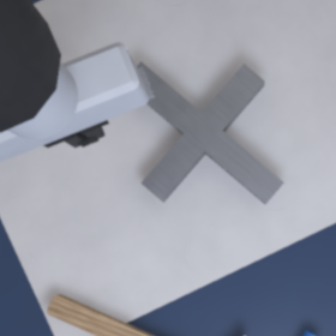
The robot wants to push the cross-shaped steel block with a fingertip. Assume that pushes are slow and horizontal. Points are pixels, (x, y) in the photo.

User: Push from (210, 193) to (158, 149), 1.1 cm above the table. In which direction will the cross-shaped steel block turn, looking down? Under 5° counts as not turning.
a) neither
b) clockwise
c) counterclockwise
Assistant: b
